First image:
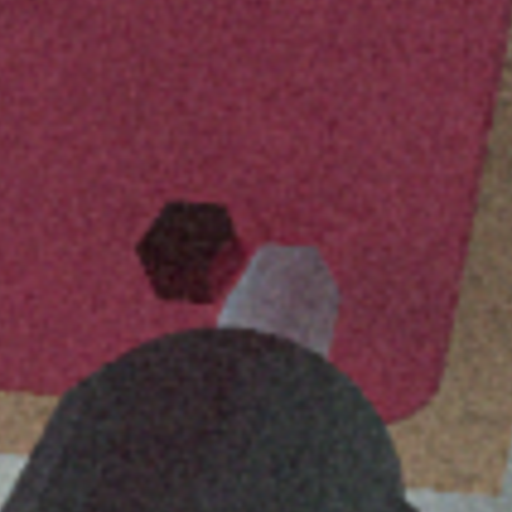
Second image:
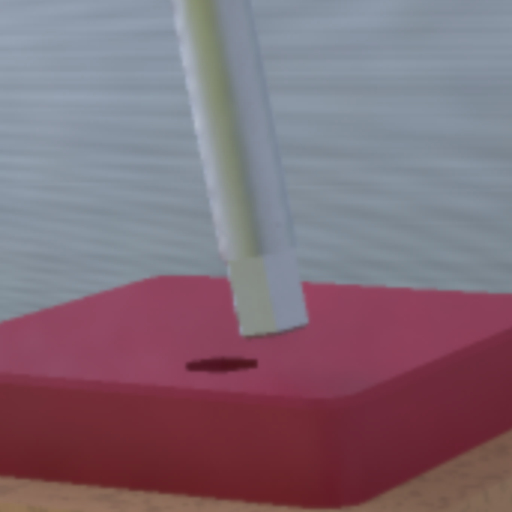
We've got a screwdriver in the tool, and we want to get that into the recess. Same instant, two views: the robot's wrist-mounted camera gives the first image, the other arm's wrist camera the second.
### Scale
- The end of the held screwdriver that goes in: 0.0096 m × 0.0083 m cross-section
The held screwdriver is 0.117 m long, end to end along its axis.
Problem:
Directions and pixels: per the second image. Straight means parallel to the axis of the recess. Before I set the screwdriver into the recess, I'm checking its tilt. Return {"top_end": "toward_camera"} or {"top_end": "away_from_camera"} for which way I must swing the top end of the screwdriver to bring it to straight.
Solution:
{"top_end": "toward_camera"}

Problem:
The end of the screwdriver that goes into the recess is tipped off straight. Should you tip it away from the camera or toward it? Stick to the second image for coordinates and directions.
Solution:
away

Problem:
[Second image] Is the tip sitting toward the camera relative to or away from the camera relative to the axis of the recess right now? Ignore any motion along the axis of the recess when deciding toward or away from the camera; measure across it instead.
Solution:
Toward

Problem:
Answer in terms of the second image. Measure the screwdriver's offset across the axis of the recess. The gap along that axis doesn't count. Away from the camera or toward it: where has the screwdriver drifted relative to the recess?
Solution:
Toward it

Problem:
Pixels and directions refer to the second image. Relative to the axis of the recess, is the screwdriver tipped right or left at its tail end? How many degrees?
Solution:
Left, 9 degrees

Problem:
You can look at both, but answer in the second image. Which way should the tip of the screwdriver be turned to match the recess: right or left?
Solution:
Left
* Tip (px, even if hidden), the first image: (287, 291)
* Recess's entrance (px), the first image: (191, 253)
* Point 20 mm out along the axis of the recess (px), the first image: (200, 321)
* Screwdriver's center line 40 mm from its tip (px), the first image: (238, 452)
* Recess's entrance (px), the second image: (221, 364)
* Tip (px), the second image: (274, 332)
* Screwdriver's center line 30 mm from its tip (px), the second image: (228, 91)
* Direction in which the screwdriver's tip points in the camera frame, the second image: [0.18, 0.97, 0.16]
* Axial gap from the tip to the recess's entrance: 5 mm
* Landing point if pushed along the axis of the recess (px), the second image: (276, 371)
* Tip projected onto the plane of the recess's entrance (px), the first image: (283, 275)
